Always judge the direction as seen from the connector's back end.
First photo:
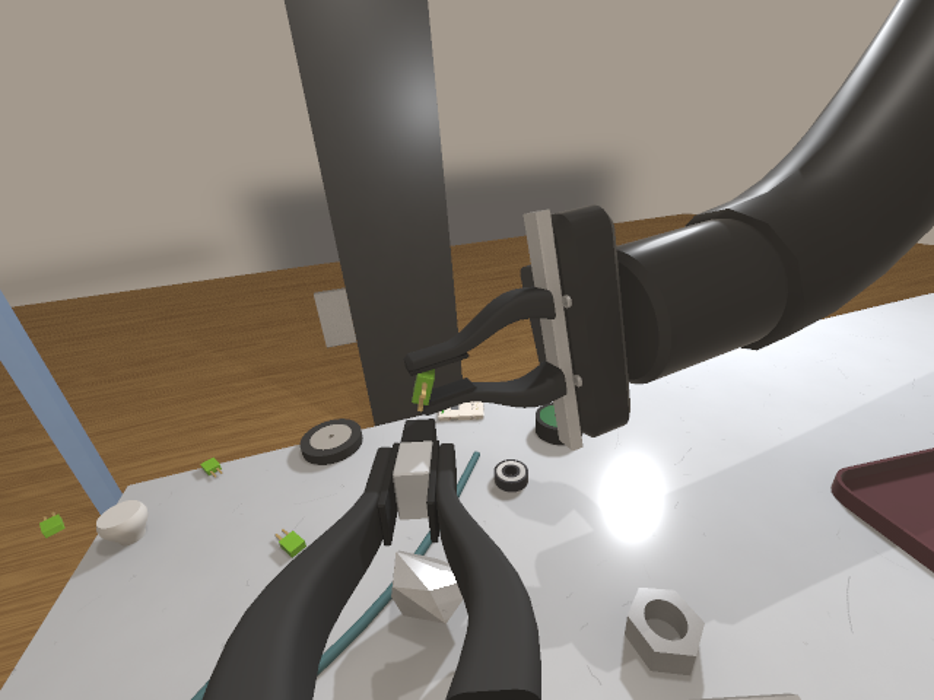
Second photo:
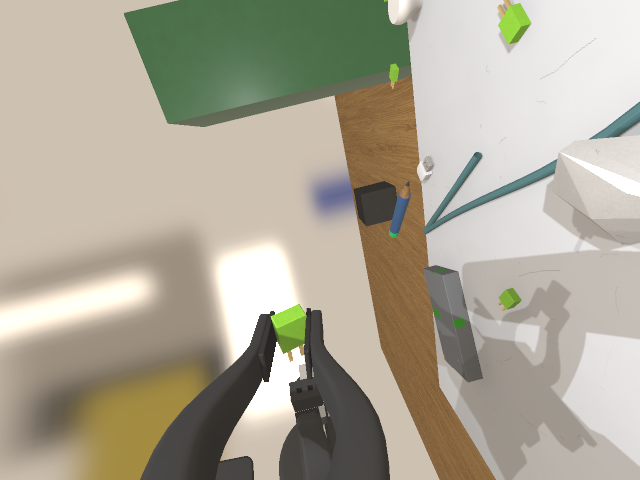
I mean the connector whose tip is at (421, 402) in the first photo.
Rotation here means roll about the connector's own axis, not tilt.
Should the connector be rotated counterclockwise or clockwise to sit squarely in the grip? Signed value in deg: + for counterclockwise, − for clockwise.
-26
